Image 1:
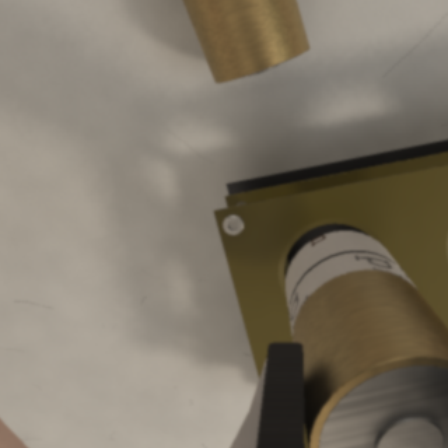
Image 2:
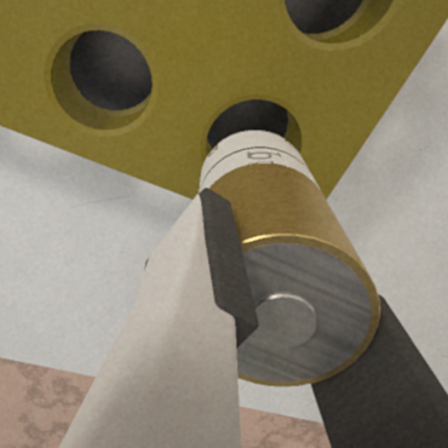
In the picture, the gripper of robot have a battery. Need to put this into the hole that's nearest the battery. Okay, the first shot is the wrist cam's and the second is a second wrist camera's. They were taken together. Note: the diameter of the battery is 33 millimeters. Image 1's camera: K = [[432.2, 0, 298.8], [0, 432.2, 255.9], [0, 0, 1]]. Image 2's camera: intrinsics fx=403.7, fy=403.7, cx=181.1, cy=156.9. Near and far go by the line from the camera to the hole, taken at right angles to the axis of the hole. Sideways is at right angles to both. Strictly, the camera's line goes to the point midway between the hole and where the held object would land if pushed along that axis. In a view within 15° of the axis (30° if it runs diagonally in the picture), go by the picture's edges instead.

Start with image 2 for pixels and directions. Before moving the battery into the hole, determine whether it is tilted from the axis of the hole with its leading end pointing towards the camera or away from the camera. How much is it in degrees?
away, 5°
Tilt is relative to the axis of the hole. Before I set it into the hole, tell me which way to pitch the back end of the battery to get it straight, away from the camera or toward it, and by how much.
Away from the camera by 5°
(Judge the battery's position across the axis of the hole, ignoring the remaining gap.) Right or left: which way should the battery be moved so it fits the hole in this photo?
right
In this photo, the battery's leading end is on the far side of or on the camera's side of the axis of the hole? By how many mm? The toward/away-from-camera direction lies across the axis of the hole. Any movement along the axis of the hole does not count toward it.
far side, 2.3 mm
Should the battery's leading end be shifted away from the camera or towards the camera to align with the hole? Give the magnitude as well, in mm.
towards, 2.3 mm
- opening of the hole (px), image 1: [334, 272]
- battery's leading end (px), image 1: [340, 283]
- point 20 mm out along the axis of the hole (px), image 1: [339, 297]
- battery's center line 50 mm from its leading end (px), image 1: [389, 396]
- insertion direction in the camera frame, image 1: [0.00, -0.34, 0.94]
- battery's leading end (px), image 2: [252, 180]
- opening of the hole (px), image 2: [253, 146]
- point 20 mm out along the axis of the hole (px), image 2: [262, 171]
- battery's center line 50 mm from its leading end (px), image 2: [273, 278]
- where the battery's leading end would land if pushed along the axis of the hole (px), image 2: [245, 155]
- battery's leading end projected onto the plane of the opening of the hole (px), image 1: [335, 260]
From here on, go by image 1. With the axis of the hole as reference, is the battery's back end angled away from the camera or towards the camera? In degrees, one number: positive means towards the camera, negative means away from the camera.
-3
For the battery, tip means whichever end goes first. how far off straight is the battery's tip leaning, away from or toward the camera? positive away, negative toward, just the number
-3°
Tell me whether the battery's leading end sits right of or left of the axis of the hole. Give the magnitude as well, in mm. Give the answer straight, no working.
right, 1.3 mm
